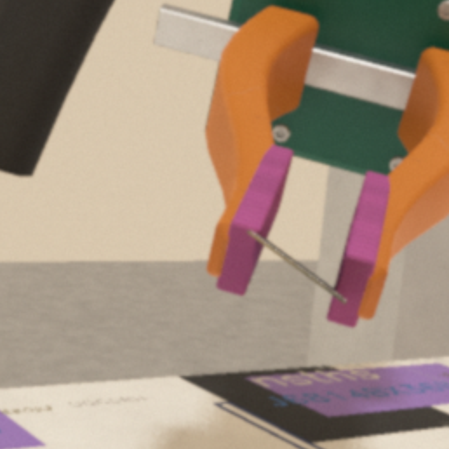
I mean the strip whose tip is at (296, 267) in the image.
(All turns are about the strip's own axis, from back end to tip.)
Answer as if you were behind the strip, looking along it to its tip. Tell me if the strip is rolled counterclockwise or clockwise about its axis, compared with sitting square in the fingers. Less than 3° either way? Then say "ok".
Counterclockwise
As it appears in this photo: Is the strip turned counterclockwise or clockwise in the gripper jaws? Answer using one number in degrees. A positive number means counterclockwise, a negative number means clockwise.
-20
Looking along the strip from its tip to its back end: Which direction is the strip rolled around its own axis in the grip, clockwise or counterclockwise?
Clockwise
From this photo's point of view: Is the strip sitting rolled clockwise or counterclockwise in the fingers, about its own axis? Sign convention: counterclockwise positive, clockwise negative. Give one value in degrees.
-20
